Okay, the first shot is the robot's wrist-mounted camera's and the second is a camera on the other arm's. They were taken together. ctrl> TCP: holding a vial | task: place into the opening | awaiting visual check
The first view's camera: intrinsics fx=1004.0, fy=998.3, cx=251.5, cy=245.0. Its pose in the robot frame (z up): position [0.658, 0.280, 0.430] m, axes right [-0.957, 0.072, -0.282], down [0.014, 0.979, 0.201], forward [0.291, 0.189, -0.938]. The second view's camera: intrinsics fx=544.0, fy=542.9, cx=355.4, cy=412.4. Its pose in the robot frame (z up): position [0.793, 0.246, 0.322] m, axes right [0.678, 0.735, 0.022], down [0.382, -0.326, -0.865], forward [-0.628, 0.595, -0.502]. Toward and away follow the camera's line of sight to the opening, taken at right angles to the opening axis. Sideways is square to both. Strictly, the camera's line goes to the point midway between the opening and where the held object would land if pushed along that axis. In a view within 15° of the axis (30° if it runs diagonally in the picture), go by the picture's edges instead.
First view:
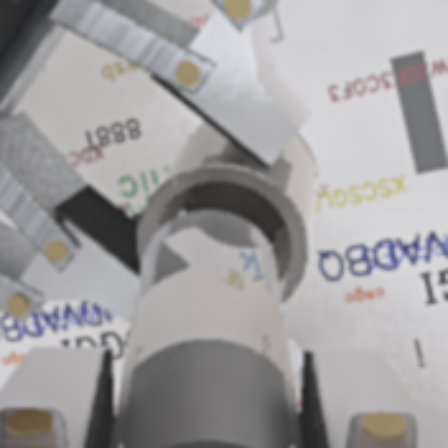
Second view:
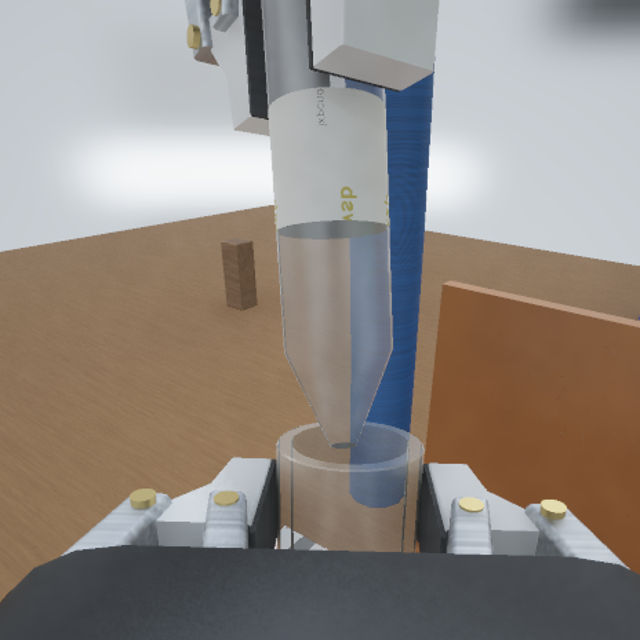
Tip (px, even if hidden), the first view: (209, 230)
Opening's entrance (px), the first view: (221, 247)
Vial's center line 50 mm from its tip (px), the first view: (207, 356)
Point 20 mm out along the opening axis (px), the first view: (206, 289)
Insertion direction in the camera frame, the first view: [0.10, -0.36, 0.93]
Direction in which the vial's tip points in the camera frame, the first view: [-0.03, -0.37, 0.93]
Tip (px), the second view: (343, 445)
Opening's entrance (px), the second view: (350, 442)
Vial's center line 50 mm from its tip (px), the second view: (331, 202)
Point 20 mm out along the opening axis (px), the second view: (353, 353)
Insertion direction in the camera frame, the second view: [-0.03, 0.96, 0.29]
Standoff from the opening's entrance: 0.5 mm
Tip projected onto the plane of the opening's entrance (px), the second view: (343, 447)
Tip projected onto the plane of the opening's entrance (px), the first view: (210, 229)
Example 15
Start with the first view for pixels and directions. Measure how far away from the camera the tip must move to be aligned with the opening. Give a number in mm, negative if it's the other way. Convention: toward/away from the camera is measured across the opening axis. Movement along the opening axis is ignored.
+2.5
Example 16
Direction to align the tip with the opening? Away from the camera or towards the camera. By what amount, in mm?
Away, 2.5 mm
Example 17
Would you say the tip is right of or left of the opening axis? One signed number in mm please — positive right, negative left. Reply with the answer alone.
-3.3
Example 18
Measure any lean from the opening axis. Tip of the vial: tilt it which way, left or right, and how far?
8° to the right
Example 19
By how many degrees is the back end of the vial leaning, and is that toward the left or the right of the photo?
8°, toward the right.
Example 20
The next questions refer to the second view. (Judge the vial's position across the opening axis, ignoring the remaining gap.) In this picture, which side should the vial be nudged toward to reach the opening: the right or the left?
It should be nudged toward the right.
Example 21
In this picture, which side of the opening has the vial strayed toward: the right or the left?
It has strayed toward the left.
